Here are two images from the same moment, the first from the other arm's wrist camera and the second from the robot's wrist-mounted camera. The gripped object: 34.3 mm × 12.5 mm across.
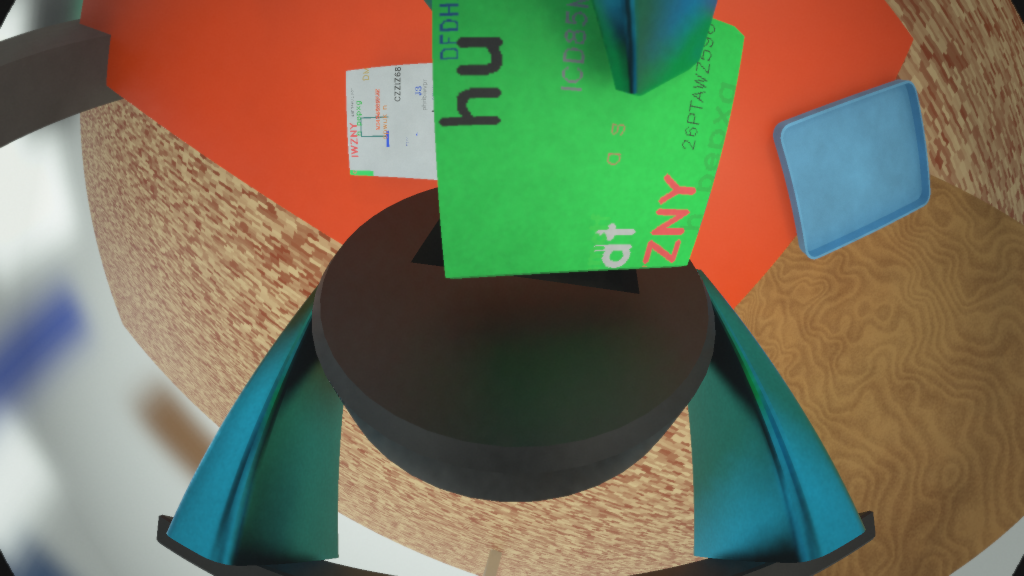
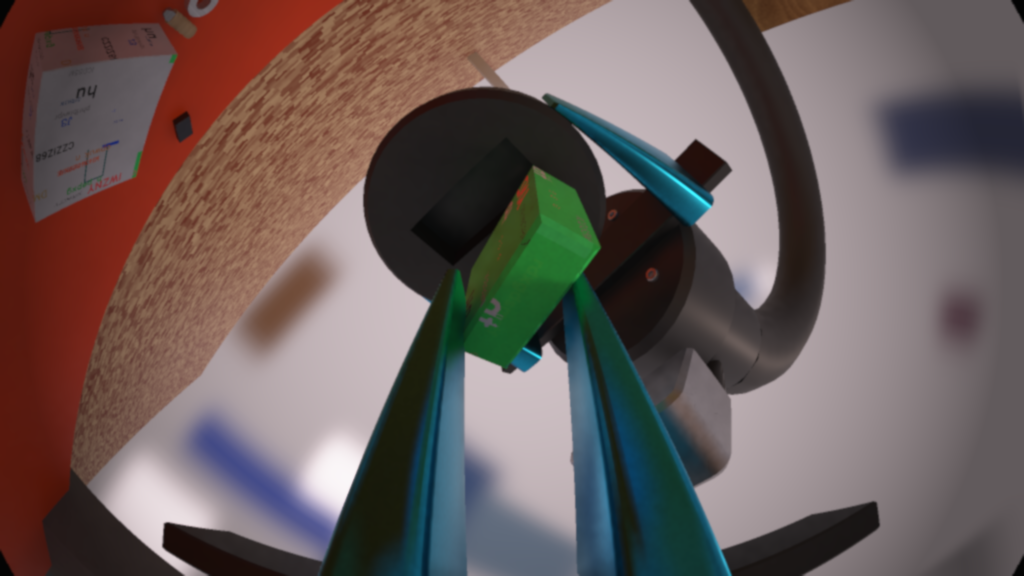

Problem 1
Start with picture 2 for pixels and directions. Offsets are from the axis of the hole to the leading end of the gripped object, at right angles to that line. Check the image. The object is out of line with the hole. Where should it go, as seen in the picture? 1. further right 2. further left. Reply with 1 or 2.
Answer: 2
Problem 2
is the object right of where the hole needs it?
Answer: yes
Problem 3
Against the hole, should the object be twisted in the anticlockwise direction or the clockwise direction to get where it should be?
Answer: clockwise
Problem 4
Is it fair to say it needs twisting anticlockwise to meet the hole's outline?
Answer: No
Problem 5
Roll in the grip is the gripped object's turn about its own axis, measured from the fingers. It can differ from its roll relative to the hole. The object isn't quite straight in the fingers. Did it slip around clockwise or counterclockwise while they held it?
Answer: It slipped around clockwise, 31 degrees.
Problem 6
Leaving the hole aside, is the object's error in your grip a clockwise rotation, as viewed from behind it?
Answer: Yes
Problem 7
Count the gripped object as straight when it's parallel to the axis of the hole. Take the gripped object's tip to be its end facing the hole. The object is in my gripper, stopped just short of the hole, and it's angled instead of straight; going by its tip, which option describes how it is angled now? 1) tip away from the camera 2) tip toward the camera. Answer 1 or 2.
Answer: 1
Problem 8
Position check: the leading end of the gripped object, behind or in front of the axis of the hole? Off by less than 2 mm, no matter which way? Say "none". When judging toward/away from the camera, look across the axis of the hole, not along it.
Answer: behind
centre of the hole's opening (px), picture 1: (529, 247)
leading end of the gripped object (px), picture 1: (565, 250)
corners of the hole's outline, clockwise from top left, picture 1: (443, 213), (630, 236), (639, 294), (410, 262)
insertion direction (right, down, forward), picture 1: [-0.03, 0.75, 0.66]
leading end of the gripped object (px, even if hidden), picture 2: (520, 229)
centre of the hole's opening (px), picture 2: (476, 206)
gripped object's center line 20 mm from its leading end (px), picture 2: (520, 266)
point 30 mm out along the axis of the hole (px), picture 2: (467, 259)
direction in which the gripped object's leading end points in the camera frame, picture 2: [0.02, -0.55, 0.83]
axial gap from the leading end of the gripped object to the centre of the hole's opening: 7.9 mm
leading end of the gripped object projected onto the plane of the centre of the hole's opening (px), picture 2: (519, 217)
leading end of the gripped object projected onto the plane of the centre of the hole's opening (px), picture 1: (559, 291)
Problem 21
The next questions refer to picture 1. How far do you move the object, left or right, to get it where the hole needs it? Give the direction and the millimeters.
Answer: 6.0 mm left
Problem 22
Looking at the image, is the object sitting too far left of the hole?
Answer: No
